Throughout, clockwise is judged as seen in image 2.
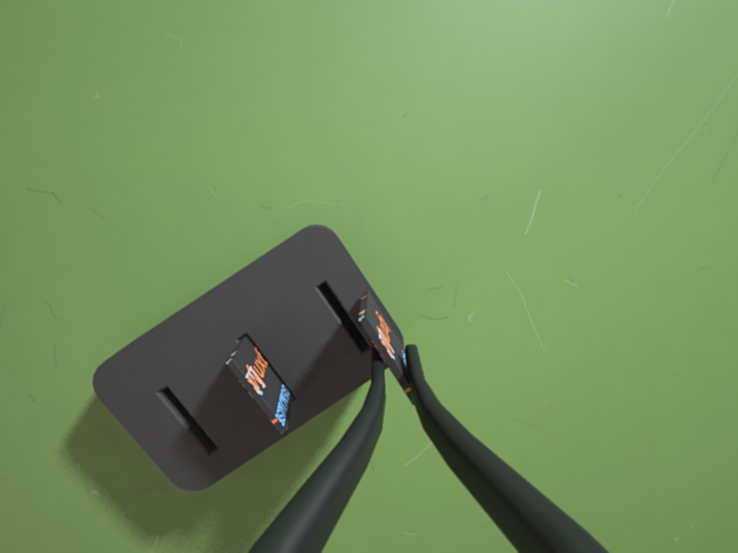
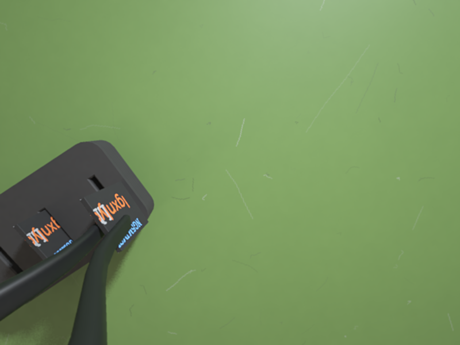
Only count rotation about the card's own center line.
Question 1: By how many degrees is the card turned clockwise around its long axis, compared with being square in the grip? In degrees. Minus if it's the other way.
-29

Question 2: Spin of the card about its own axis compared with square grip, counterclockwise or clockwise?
counterclockwise

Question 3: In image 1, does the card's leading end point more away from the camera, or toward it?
away
